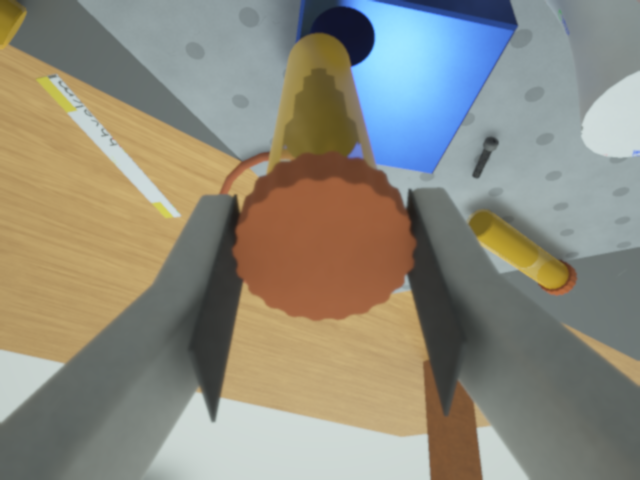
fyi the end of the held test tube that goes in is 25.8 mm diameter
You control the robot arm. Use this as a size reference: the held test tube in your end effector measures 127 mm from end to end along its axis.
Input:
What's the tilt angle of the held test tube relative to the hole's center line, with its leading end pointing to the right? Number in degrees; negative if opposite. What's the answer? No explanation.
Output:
-3
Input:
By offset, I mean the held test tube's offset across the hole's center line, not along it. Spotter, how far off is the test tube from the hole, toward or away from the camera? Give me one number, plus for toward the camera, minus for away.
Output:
-10.5 mm
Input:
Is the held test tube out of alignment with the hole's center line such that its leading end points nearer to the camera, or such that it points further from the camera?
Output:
further
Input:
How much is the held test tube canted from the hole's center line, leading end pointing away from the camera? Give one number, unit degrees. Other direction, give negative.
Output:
21
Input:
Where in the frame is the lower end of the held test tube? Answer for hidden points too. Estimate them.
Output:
(318, 66)
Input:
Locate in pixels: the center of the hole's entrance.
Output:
(342, 39)
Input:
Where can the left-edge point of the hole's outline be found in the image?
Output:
(309, 35)
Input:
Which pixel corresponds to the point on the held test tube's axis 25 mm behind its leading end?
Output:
(319, 84)
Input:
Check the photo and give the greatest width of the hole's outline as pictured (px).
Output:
66 px
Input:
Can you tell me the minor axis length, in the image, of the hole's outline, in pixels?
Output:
62 px
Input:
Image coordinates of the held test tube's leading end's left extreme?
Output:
(290, 64)
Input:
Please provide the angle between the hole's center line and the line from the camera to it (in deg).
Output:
32°
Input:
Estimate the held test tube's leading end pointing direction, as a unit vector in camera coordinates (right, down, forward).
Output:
[-0.01, -0.59, 0.80]
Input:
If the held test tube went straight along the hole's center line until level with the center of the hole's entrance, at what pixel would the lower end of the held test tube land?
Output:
(319, 60)
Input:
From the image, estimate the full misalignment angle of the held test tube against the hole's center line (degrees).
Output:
21°
